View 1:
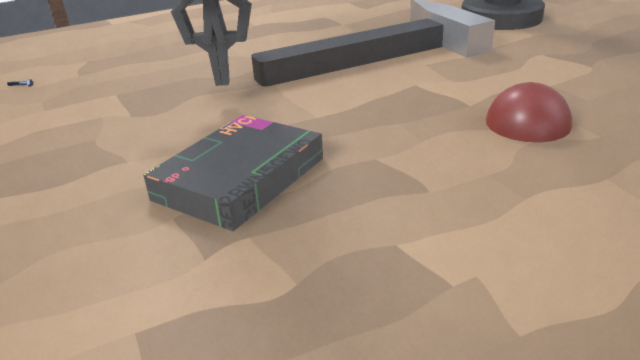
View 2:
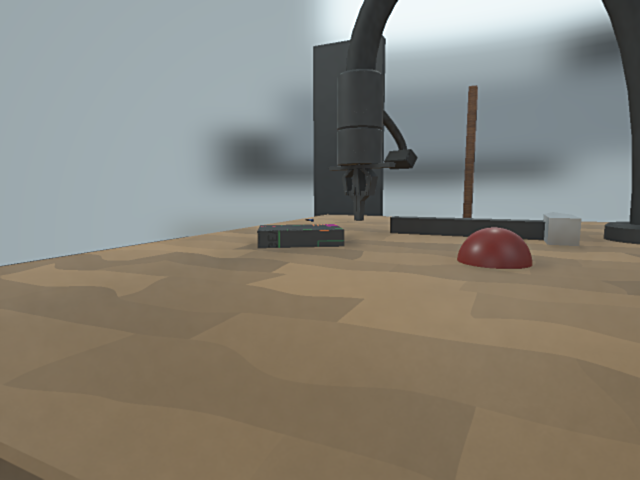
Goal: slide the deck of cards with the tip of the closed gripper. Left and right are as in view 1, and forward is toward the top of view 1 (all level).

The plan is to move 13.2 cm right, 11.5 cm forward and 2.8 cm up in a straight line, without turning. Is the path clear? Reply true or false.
true
